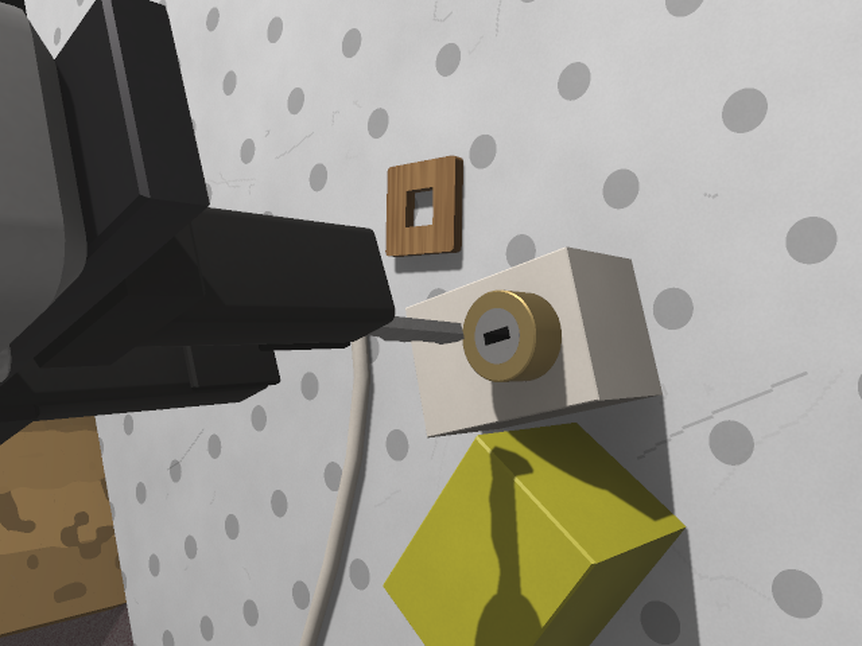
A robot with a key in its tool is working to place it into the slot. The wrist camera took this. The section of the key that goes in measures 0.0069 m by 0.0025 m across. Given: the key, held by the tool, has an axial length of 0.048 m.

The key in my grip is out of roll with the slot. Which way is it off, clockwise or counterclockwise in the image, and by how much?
Counterclockwise, by 6°.

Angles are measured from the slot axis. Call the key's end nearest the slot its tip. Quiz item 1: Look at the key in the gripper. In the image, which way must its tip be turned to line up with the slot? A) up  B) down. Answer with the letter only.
A

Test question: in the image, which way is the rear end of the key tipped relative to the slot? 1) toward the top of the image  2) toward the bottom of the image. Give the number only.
1
